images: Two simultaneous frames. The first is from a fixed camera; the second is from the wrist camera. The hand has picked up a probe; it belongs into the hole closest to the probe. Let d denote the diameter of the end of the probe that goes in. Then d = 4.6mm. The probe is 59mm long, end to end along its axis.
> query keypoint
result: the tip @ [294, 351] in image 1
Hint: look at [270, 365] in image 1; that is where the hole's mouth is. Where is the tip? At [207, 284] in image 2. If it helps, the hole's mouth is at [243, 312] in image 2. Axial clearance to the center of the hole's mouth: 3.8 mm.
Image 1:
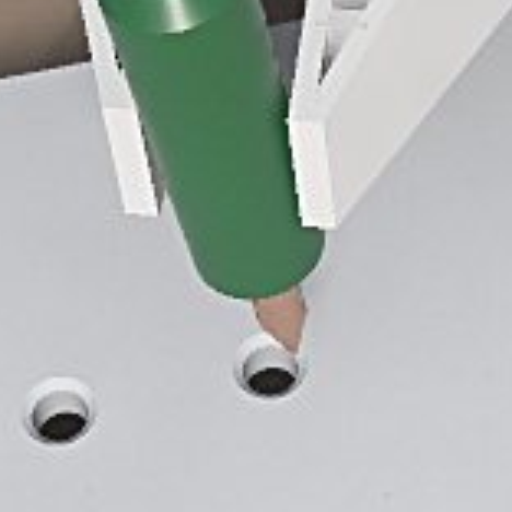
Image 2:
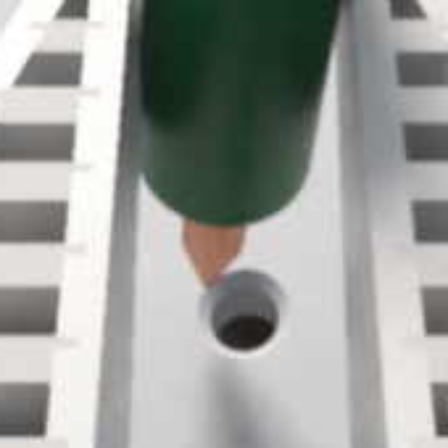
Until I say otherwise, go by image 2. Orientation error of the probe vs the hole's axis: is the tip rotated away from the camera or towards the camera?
away
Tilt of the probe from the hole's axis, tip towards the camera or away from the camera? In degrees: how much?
2.0° away
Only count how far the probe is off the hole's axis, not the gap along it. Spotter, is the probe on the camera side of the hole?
No
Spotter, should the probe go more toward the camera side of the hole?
Yes
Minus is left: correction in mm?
2.5 mm
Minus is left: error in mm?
-2.5 mm
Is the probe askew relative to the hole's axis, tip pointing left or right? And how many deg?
7.8° left
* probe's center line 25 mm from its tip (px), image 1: [246, 203]
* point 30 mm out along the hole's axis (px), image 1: [255, 195]
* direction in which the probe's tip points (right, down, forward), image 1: [0.14, 0.63, 0.77]
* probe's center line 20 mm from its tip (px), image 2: [224, 137]
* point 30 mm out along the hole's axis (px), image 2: [213, 80]
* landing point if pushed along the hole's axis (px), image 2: [210, 309]
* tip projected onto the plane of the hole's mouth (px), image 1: [295, 371]
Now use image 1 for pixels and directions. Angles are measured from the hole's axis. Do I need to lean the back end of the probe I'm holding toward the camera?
Yes.
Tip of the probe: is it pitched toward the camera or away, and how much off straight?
Toward, 2.6°
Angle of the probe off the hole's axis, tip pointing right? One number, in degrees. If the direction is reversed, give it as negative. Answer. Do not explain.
+7.6
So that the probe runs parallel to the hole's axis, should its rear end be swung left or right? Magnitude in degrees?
7.6° right
